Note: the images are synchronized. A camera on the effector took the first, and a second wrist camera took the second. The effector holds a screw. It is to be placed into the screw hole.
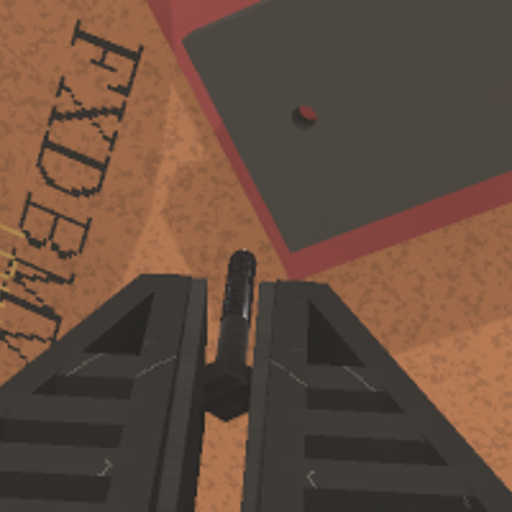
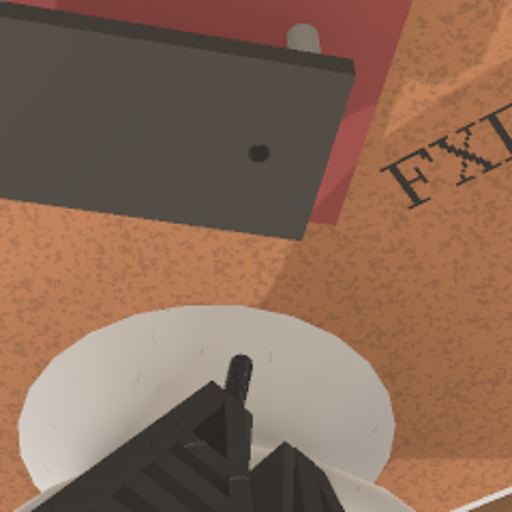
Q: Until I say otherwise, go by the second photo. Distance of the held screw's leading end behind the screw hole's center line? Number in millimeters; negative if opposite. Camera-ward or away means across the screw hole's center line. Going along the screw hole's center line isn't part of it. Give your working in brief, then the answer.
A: The second photo: tip at [241, 363], screw hole at [258, 153]
The first photo: tip at [242, 261], screw hole at [304, 118]
Let g be the gap along the axis, d the offset away from the second photo's camera, and s the offset to the right in the second photo
s ≈ -4.1 mm
In the second photo it looks 25.7 mm out along the axis: 0.61 g + 0.79 d + 0.01 s = 25.7
In the first photo it looks 3.3 mm across the axis (right is positive): -0.97 d - 0.26 s = 3.3
Solving: g = 45.2 mm, d = -2.3 mm
Answer: -2.3
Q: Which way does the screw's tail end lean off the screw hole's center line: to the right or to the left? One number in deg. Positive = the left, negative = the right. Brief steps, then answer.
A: Tip at [241, 363]
10 mm back along its center line: [229, 417]
If it were straight, that would be at [244, 426]
The difference has a component of 14.9 px to the left
At about 8.5 px/mm, that's 14.9 / 8.5 = 1.8 mm
Its tail end leans asin(1.8 / 10) = 10° that way, so its tip points to the right
Answer: 10
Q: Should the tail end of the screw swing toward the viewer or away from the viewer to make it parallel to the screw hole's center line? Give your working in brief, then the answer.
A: Tip at [241, 363]
10 mm back along its center line: [229, 417]
If it were straight, that would be at [244, 426]
The difference has a component of 8.2 px toward the viewer
At about 5.68 px/mm, that's 8.2 / 5.68 = 1.4 mm
Its tail end leans asin(1.4 / 10) = 8° that way, so its tip points away from the viewer
Answer: Away
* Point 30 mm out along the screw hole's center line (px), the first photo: [241, 208]
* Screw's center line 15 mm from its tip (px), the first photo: [234, 330]
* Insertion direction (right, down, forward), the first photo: [0.26, -0.24, 0.93]
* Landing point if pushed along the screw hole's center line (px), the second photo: [231, 142]
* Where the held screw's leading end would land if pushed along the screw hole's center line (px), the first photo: [337, 114]
